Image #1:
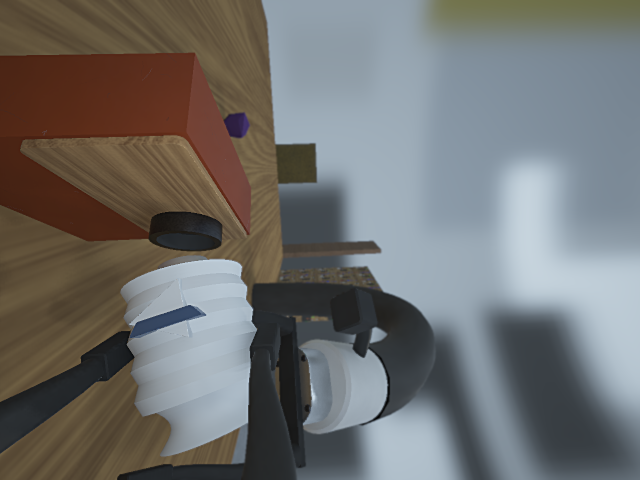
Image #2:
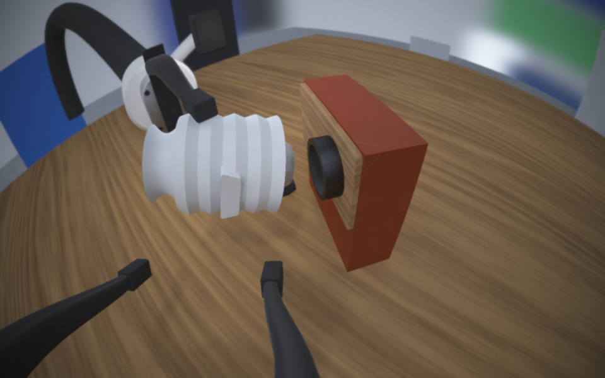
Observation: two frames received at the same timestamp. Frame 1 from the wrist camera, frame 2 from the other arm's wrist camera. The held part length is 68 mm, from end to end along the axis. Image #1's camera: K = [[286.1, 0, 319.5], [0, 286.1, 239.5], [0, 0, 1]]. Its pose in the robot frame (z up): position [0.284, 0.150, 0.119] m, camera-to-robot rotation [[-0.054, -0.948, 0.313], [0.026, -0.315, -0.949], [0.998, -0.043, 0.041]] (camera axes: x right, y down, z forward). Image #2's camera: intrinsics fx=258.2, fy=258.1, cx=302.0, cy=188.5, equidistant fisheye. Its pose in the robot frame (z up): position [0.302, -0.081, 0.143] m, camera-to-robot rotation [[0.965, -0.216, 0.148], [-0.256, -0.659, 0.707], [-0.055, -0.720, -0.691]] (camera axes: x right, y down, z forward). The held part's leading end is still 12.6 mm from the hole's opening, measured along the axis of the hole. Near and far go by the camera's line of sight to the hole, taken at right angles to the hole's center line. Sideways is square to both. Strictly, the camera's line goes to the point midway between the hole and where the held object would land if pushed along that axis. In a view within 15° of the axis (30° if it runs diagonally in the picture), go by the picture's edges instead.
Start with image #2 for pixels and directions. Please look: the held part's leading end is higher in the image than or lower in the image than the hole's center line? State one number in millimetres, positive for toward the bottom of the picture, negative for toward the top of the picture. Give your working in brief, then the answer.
Leading end at (288, 164), hole at (315, 169)
Gap along the axis ≈ 12.6 mm
Pushed straight in, it lands at (312, 159)
Its miss has a component of 10.5 px toward the top of the picture
Scale that way ≈ 1.95 px/mm
Offset = 10.5 / 1.95 = 5.4 mm
=> -5.4

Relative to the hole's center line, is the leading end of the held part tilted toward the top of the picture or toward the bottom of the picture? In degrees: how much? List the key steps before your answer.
Leading end at (288, 164)
50 mm back along its center line: (188, 163)
If it were straight, that would be at (193, 185)
The difference has a component of 21.7 px toward the top of the picture
At about 2.02 px/mm, that's 21.7 / 2.02 = 10.7 mm
Its rear end leans asin(10.7 / 50) = 12° that way, so its leading end points toward the bottom of the picture
=> Down, 12°

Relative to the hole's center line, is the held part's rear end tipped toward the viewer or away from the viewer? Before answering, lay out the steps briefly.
If it were straight, the held part would be seen about 83° from end-on
It's seen about 74° from end-on
Its rear end leans 83 - 74 = 9° toward the viewer, so its leading end points away from the viewer
=> Toward

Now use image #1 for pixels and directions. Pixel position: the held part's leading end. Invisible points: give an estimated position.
(183, 264)

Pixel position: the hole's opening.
(186, 242)

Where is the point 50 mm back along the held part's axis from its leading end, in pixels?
(206, 379)

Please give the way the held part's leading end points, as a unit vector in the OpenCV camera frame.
[-0.32, -0.90, 0.30]

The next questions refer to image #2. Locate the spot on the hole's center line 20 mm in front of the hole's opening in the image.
(277, 177)

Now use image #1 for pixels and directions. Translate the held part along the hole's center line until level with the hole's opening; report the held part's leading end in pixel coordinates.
(185, 238)

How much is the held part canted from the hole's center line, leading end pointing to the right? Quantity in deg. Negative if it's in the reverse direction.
-14

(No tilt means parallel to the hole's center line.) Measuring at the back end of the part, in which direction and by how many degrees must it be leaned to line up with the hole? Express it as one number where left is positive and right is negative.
+14°
